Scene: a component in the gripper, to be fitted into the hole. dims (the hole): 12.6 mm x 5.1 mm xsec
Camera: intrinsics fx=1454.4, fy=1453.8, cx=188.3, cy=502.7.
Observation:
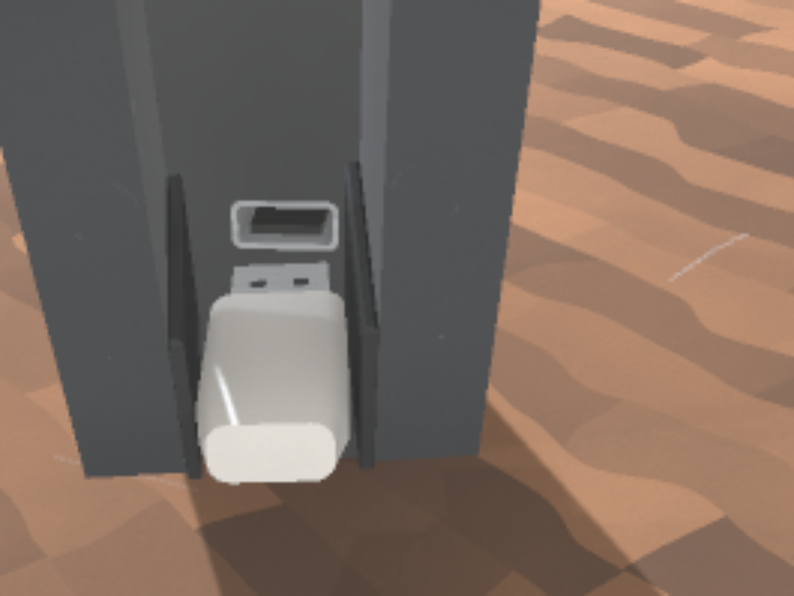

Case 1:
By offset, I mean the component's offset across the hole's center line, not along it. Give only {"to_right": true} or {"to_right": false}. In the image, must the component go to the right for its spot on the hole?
{"to_right": false}
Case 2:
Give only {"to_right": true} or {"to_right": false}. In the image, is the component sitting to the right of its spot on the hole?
{"to_right": true}
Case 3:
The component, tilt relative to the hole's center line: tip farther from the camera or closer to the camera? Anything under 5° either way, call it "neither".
neither
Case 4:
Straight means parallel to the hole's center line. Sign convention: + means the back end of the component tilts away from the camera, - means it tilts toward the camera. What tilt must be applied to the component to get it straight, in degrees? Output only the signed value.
+2
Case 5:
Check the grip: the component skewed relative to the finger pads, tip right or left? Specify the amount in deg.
3° right
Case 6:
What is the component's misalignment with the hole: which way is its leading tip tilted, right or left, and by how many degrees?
Left, 6 degrees
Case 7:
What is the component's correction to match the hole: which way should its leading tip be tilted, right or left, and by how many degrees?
Right, 6 degrees
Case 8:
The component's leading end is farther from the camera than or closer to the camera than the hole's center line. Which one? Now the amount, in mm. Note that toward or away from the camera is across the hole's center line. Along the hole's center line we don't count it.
3.0 mm farther
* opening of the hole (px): [284, 225]
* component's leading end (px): [281, 279]
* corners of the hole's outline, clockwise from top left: [236, 206], [332, 208], [332, 245], [238, 242]
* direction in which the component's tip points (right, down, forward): [0.08, -0.56, 0.82]
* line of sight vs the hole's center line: 25°
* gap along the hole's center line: 9.1 mm
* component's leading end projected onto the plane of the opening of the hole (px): [291, 250]
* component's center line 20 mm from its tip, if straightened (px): [257, 353]
